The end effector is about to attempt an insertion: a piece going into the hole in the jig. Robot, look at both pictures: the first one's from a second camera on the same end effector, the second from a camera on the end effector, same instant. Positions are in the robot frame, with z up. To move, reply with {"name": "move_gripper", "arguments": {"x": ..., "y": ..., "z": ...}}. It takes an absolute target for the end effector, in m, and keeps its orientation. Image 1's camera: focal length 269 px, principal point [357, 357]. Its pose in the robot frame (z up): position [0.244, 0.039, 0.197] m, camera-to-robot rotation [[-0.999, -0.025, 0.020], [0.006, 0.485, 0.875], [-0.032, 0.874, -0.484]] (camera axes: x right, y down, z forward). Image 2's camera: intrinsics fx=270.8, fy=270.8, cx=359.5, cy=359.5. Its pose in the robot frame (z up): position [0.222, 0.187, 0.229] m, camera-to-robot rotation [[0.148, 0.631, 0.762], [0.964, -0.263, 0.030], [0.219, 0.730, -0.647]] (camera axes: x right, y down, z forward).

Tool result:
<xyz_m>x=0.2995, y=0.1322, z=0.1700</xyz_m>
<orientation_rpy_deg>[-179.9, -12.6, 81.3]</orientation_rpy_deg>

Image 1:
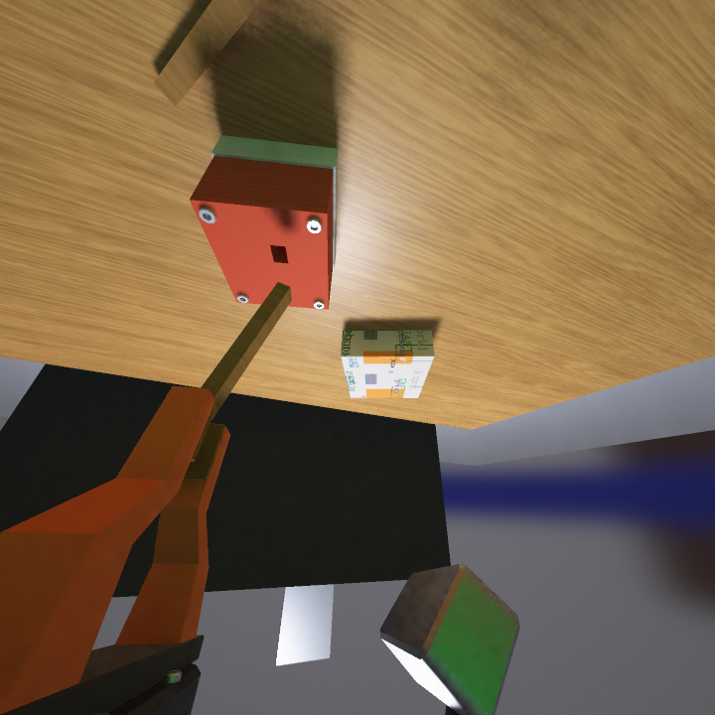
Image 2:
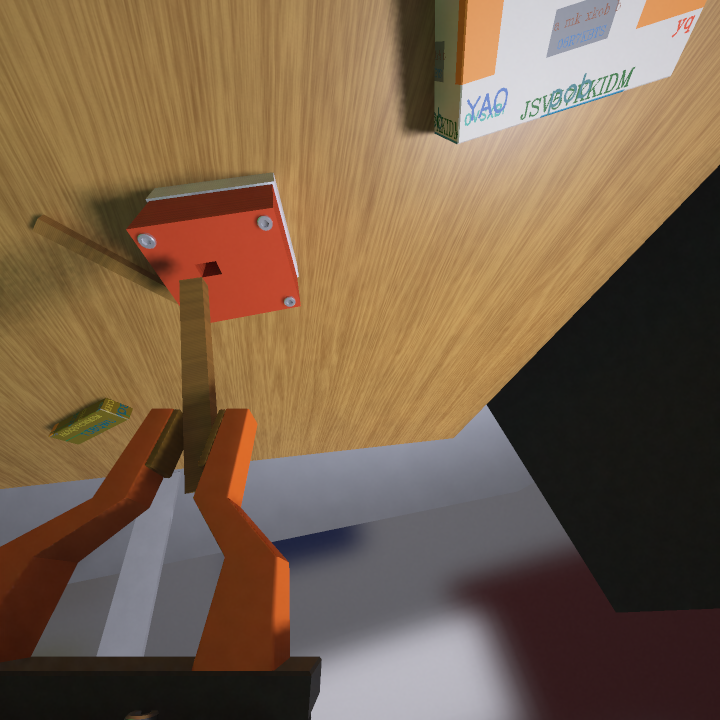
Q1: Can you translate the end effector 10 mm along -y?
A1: {"name": "move_gripper", "arguments": {"x": 0.2995, "y": 0.1222, "z": 0.1700}}
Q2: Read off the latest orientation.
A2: [-179.9, -12.6, 81.3]
